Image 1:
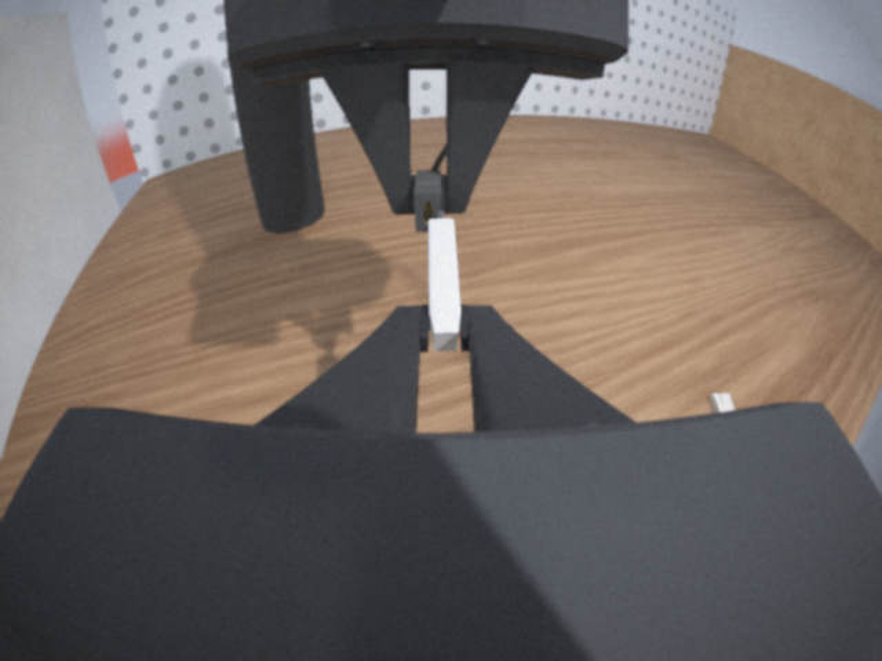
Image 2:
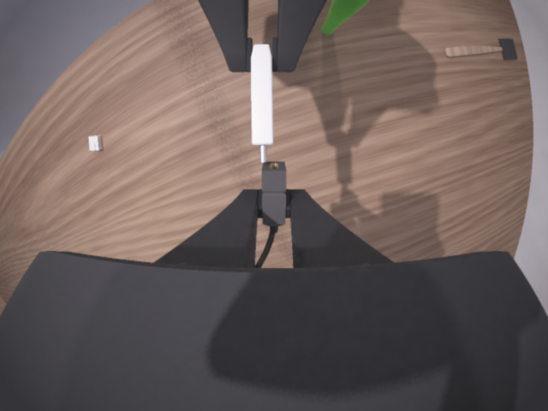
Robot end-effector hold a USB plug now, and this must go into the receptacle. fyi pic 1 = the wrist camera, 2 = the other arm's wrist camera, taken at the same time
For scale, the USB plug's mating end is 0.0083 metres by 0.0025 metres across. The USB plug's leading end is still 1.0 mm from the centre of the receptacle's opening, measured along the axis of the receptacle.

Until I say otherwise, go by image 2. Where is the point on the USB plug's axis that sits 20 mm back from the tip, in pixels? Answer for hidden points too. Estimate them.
[262, 113]
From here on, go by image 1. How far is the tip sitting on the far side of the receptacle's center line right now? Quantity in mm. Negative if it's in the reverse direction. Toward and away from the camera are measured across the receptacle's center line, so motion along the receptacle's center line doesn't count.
2
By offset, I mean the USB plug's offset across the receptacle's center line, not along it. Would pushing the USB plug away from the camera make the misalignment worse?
Yes
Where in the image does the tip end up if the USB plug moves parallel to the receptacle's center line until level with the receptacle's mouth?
[440, 217]
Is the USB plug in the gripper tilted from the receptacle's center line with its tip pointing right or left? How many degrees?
1 degree left
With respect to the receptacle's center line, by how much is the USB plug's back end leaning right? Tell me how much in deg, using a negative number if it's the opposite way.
1
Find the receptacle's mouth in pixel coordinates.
[428, 213]
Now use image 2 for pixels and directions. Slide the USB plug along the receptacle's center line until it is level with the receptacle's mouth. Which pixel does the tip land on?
[263, 164]
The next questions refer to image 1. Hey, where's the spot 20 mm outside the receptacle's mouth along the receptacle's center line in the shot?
[426, 244]
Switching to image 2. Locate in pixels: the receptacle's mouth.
[274, 165]
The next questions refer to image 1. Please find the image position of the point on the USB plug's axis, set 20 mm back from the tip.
[442, 261]
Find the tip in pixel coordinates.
[440, 219]
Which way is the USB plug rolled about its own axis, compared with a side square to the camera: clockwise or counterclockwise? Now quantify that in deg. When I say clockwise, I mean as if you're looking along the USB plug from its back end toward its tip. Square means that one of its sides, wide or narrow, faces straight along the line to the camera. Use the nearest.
1 degree clockwise
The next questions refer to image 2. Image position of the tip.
[263, 162]
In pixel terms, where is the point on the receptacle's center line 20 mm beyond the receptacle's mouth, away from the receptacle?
[274, 115]
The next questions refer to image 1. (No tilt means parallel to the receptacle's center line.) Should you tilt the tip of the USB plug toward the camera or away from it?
away
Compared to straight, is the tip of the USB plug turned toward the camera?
Yes
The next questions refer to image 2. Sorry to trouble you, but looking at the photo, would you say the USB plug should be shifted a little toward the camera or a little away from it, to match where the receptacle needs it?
toward
